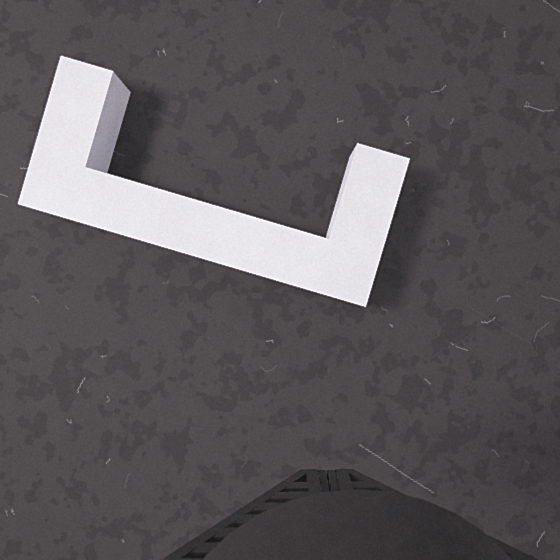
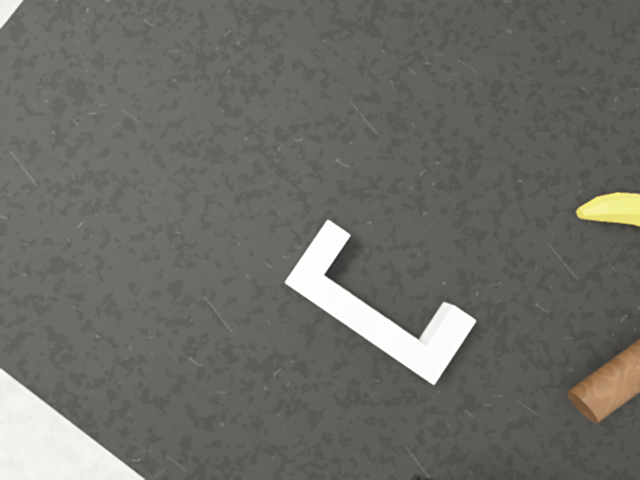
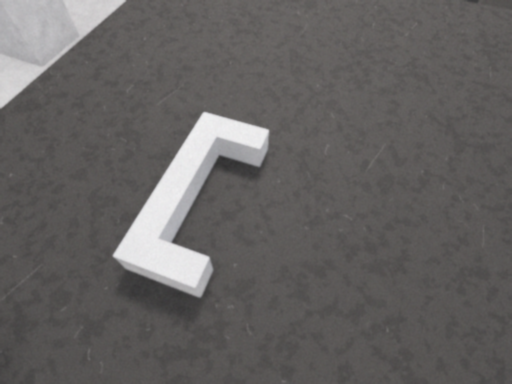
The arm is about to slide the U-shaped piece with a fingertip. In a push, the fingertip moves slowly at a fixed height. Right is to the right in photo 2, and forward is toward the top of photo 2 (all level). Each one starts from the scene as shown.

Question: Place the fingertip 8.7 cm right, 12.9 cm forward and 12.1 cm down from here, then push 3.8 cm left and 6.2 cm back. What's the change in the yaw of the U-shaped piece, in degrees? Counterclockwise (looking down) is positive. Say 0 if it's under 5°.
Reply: -18

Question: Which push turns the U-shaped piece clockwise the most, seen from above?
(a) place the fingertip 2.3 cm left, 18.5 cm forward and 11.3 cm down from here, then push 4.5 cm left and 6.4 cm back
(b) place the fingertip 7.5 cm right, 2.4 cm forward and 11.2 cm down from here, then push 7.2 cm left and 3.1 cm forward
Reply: (b)

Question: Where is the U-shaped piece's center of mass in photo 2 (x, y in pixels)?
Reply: (372, 308)

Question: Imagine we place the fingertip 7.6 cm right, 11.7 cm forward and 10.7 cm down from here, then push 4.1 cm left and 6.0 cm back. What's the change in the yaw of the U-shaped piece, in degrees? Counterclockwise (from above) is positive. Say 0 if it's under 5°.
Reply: -23

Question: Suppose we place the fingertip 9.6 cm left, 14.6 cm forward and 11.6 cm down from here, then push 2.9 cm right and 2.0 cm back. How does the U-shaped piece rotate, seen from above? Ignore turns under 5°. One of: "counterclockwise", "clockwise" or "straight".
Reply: straight

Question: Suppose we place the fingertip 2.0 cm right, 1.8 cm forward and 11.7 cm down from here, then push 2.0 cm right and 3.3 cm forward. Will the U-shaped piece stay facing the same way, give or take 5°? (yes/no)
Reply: no

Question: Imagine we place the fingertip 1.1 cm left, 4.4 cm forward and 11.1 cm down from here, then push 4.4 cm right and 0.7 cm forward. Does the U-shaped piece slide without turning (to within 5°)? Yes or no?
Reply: No

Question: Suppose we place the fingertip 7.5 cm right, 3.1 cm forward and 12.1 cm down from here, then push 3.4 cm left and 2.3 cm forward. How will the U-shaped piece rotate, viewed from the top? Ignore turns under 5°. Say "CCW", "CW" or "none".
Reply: none
